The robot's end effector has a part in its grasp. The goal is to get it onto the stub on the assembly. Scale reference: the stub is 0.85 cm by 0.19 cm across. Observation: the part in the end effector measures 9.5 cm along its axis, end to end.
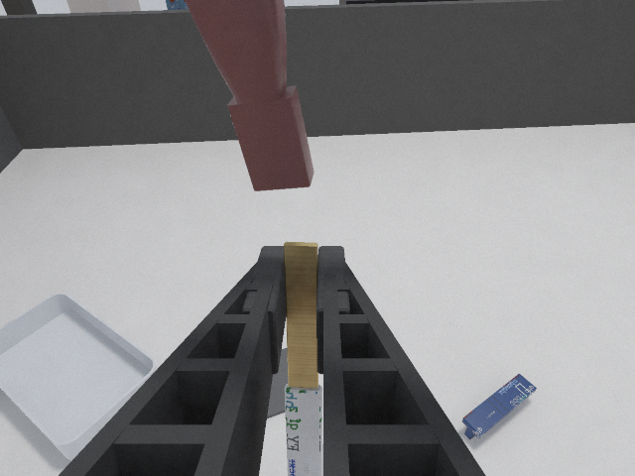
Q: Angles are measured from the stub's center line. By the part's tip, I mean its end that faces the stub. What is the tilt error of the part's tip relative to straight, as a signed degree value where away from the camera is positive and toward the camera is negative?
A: +16°

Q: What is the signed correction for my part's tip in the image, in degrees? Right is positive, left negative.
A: -11°

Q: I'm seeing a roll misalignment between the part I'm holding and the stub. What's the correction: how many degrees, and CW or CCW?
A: 5° CCW

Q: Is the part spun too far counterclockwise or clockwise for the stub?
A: Clockwise

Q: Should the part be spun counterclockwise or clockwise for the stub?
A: Counterclockwise

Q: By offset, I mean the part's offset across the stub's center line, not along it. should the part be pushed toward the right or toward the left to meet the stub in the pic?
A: toward the right
